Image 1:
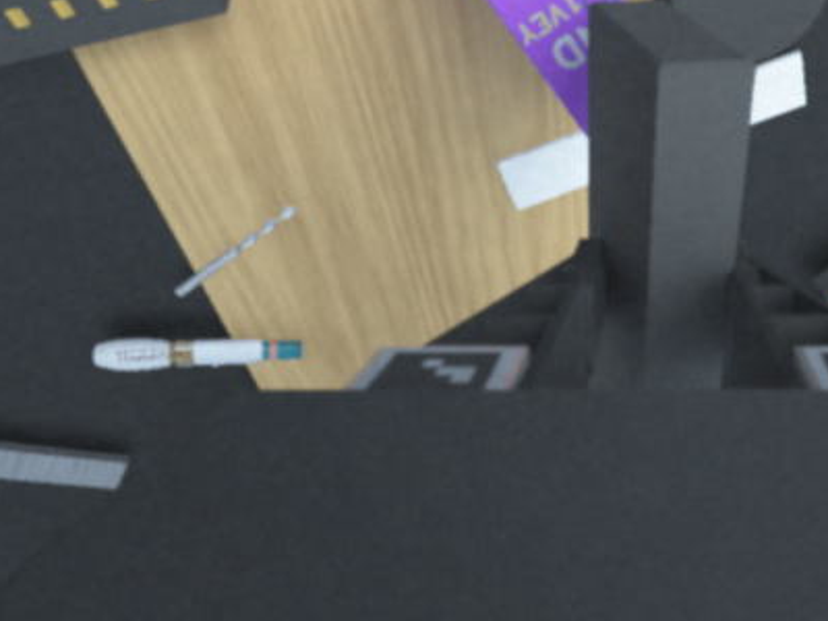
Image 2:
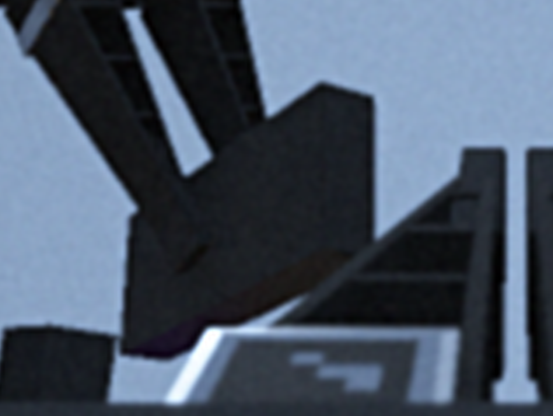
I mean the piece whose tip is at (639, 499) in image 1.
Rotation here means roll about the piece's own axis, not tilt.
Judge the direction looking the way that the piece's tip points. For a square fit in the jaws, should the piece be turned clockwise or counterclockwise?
clockwise
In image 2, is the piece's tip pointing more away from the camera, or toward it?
toward
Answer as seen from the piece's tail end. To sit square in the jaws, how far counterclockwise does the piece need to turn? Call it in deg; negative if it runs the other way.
-18
